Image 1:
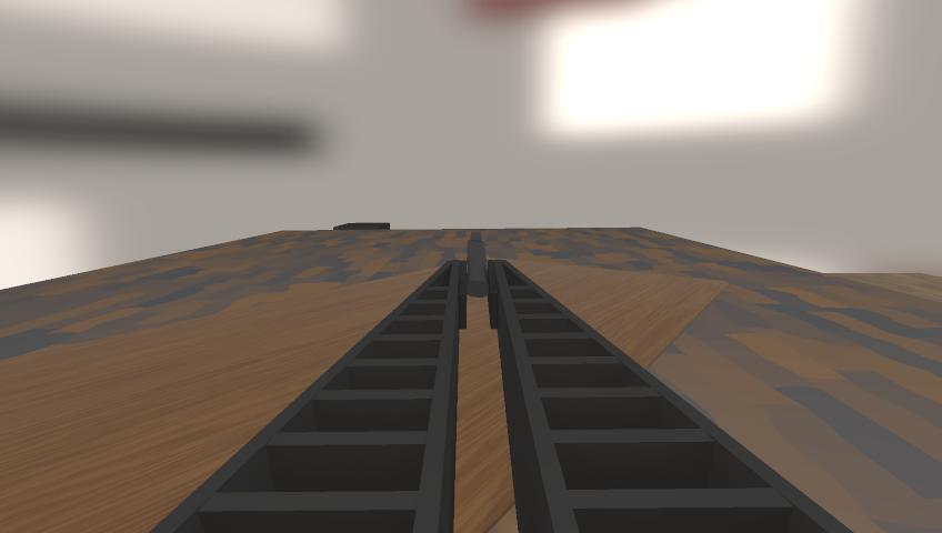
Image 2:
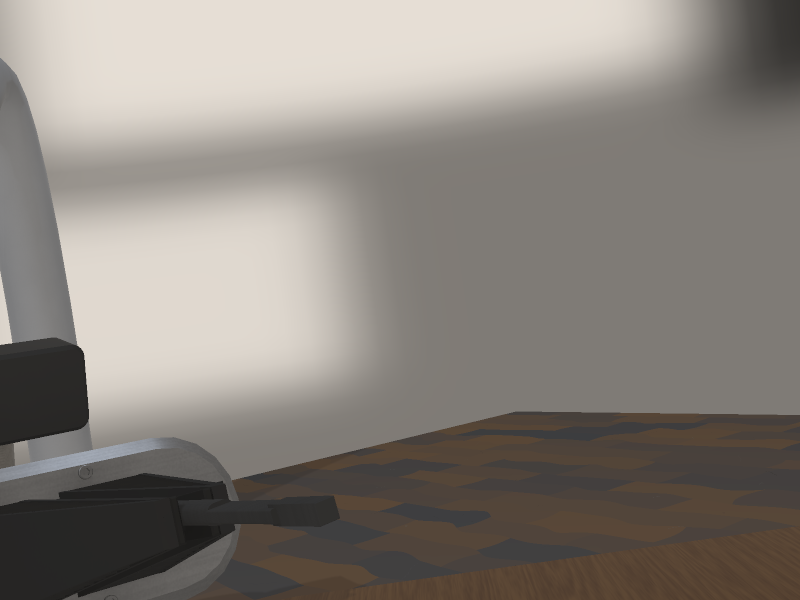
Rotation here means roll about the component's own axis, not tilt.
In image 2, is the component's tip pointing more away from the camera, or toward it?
Toward

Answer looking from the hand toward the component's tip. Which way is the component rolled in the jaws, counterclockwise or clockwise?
Clockwise
